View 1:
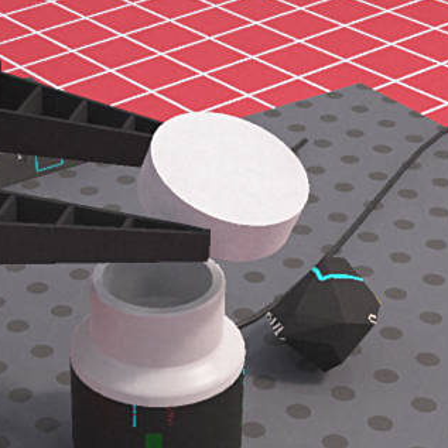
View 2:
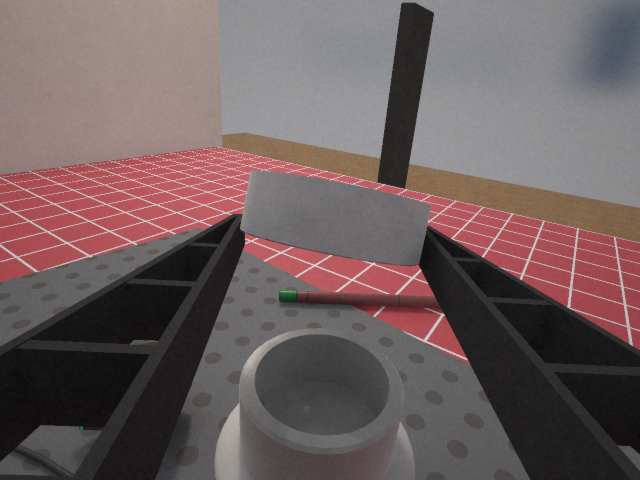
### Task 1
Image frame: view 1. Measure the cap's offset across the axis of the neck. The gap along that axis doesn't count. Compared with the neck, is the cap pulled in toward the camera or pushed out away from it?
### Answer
Pulled in
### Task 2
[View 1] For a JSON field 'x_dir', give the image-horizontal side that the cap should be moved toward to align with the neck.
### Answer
left
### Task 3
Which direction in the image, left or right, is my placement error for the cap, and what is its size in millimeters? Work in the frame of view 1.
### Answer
Right, 16.3 mm
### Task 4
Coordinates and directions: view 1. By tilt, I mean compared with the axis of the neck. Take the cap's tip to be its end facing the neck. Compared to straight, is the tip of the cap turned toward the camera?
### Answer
No
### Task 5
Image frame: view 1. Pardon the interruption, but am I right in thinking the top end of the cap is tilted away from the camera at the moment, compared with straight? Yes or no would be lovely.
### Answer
No
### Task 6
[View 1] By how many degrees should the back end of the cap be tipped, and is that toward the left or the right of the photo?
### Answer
17°, toward the left.
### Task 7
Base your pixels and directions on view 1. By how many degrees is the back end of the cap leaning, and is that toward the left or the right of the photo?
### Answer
17°, toward the right.
